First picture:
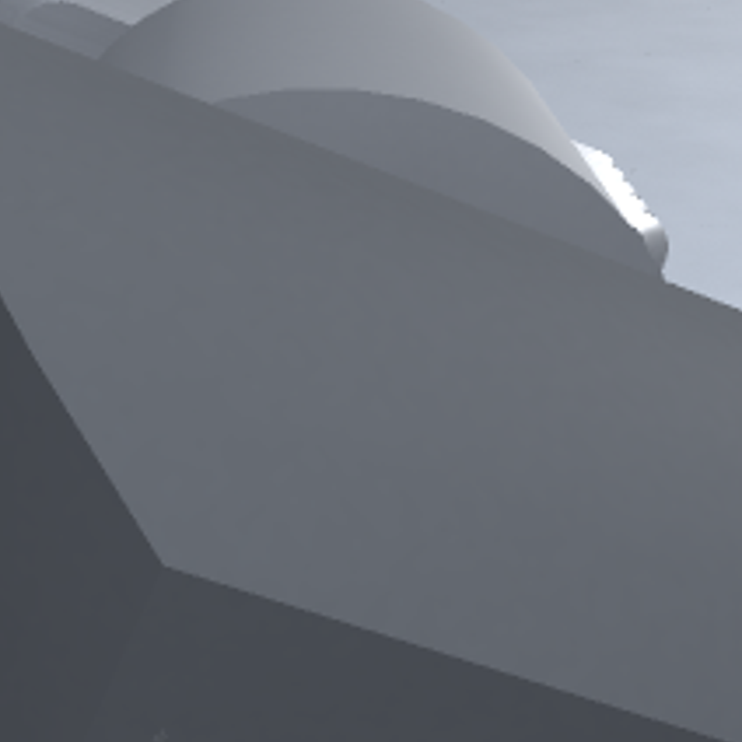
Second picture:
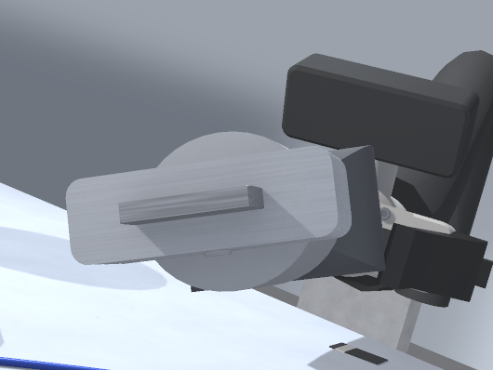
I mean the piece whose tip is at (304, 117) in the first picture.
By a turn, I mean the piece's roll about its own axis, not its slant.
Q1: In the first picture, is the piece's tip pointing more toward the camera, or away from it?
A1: Away

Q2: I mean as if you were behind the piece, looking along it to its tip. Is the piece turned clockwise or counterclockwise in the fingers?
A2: Clockwise

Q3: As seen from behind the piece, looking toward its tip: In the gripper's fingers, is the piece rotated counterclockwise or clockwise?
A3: Clockwise

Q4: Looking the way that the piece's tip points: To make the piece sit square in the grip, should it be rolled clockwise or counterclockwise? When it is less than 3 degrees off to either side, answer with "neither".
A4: Counterclockwise
